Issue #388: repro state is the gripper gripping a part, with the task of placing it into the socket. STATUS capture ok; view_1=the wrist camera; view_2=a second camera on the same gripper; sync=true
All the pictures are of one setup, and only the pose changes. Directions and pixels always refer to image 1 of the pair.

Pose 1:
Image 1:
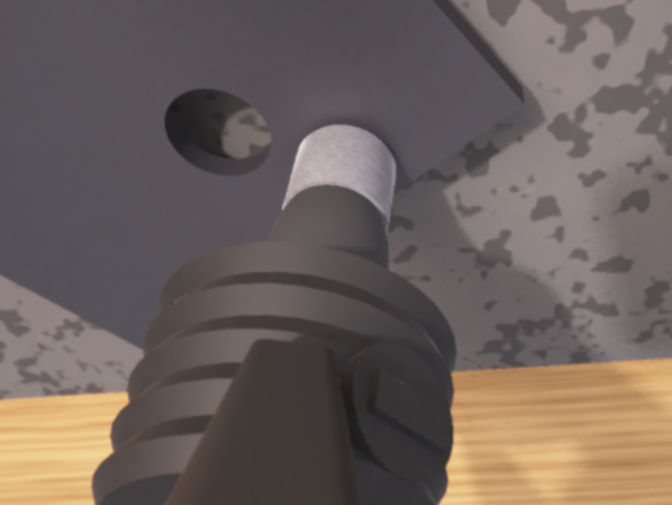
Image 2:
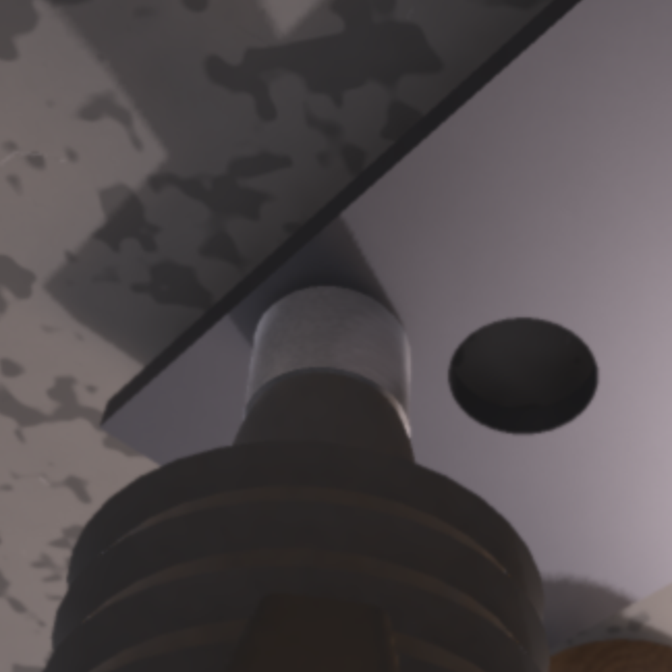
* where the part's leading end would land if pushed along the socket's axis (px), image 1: (347, 161)
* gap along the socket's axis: 0.7 mm

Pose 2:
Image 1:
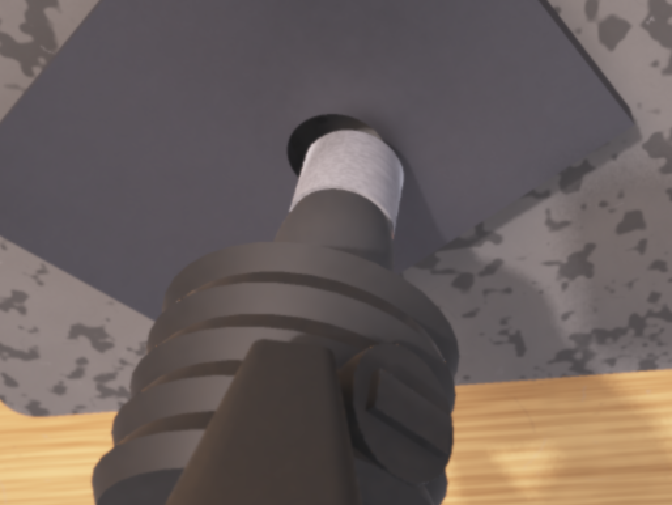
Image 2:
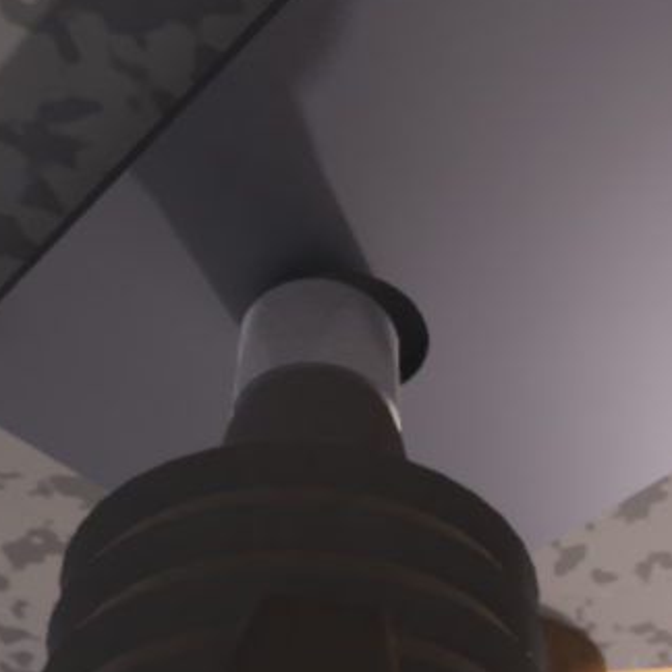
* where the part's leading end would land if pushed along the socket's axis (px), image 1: (355, 161)
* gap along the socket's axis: 2.5 mm
